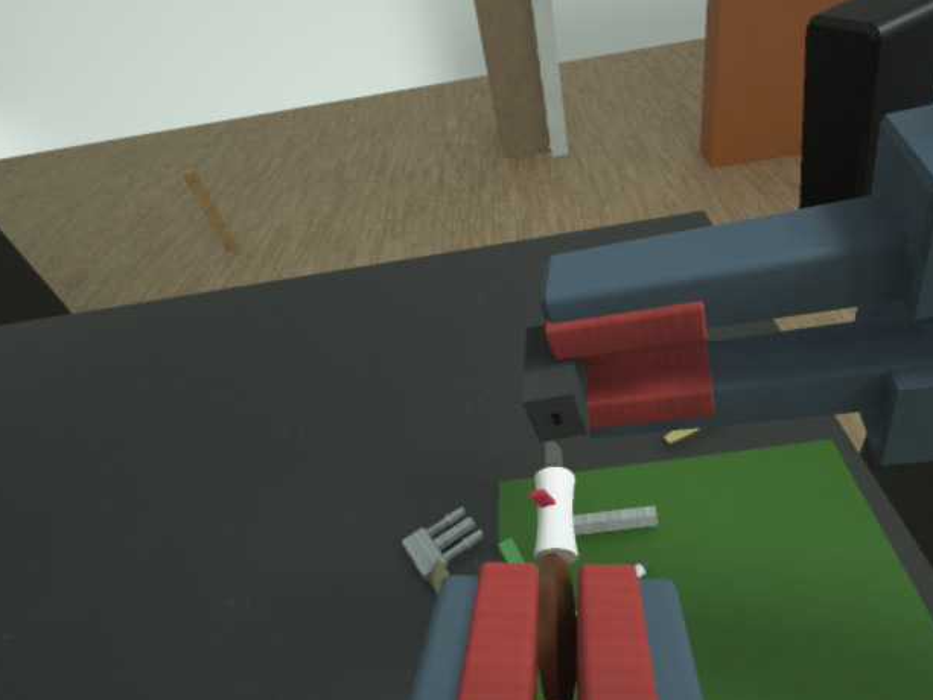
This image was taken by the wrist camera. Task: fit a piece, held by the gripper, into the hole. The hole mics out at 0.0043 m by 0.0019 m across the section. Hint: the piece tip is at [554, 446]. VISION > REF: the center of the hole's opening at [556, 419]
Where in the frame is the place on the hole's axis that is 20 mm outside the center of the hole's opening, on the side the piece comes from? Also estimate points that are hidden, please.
[554, 503]
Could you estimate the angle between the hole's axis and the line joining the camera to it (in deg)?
48
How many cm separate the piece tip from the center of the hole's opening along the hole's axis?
0.8 cm
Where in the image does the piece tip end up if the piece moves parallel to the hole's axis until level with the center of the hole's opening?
[554, 415]
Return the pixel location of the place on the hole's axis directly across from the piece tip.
[555, 450]
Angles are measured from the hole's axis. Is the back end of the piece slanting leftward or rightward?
It slants rightward.
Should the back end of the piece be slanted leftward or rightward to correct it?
It should be slanted leftward.
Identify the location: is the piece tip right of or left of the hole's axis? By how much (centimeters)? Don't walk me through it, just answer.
0.0 cm
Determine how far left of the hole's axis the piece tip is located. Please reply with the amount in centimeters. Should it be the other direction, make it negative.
0.0
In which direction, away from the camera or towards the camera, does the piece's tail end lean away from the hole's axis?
Away
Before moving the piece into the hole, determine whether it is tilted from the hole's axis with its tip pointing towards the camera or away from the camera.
Towards
